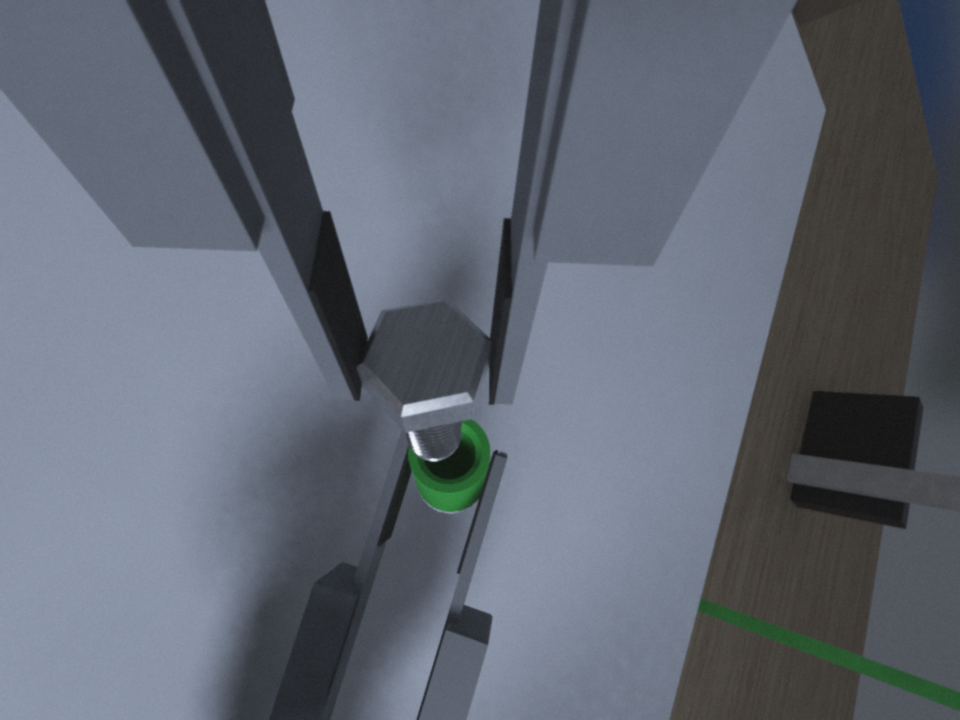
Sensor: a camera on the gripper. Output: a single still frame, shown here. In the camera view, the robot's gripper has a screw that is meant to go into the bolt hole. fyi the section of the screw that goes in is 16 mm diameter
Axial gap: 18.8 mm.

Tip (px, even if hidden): (434, 435)
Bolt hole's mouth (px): (449, 451)
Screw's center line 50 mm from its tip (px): (426, 358)
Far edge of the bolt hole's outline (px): (446, 426)
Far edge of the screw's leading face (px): (431, 412)
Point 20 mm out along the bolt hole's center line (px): (447, 431)
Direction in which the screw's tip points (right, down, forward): [-0.04, 0.45, 0.89]
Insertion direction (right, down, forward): [-0.03, 0.45, 0.89]
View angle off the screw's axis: 19 degrees
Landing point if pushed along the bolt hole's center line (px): (437, 454)
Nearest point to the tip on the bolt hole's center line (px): (448, 432)

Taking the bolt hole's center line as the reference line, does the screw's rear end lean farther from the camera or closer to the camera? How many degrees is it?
0 degrees
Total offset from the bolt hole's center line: 4 mm
